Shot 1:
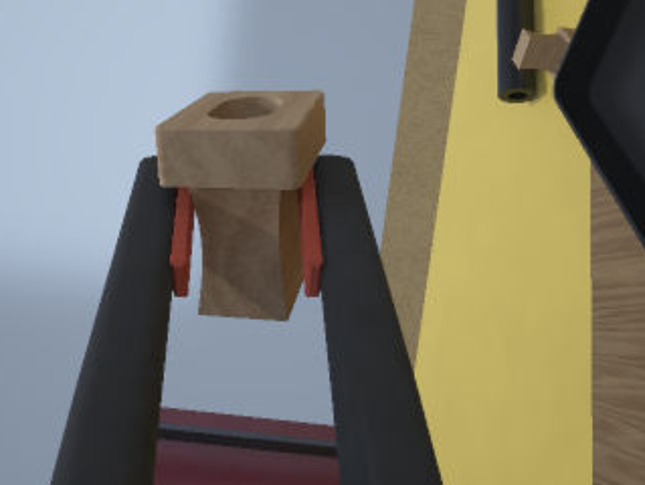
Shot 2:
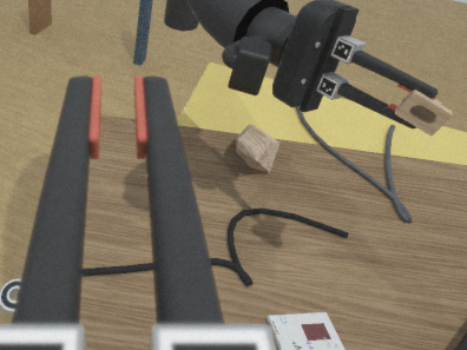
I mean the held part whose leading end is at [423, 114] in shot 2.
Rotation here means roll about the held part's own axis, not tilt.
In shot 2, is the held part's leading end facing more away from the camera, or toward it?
Toward
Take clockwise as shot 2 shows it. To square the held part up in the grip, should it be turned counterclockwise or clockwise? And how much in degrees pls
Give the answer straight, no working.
14° counterclockwise
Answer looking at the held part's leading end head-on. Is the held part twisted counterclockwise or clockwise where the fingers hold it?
Clockwise
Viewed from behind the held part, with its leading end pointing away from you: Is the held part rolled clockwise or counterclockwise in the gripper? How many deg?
14° counterclockwise
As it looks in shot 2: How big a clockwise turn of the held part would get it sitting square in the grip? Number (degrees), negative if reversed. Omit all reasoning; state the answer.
-14
